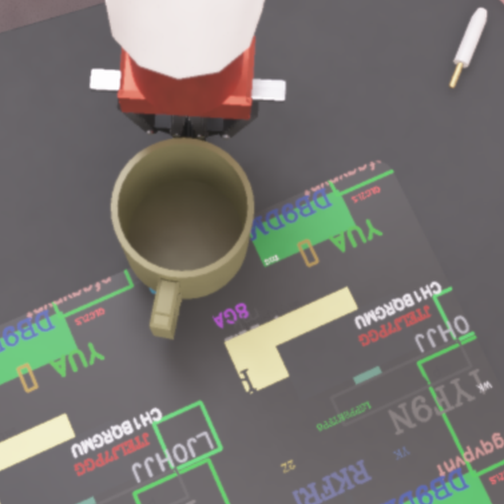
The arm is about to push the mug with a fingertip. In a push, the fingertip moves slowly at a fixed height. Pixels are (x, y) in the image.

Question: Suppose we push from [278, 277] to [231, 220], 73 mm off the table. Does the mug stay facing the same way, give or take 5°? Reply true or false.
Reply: false

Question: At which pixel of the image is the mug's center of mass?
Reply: [182, 234]

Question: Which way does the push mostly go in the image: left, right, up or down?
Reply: up
